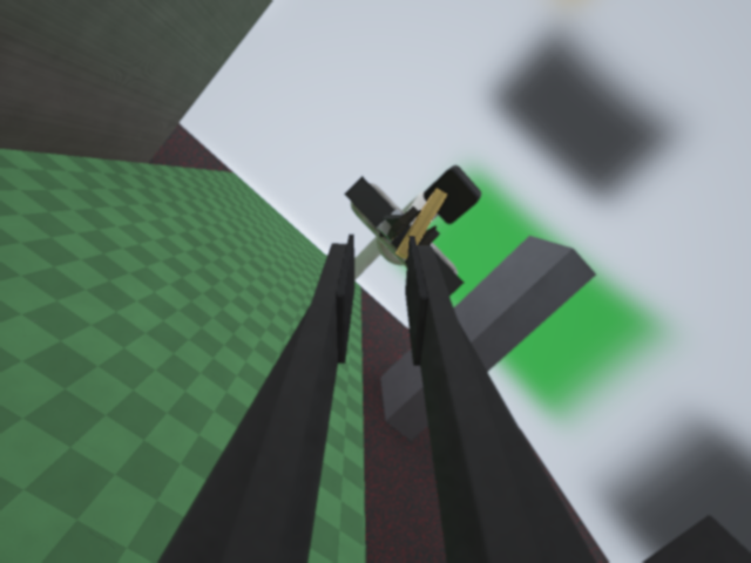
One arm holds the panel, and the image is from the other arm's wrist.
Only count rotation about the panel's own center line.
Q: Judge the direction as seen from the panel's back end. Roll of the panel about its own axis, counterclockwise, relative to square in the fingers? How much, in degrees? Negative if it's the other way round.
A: -15
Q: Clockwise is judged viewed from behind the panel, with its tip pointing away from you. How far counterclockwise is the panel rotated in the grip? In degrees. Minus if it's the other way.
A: -15
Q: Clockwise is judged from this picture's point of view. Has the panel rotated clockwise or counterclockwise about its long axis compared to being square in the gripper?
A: Counterclockwise
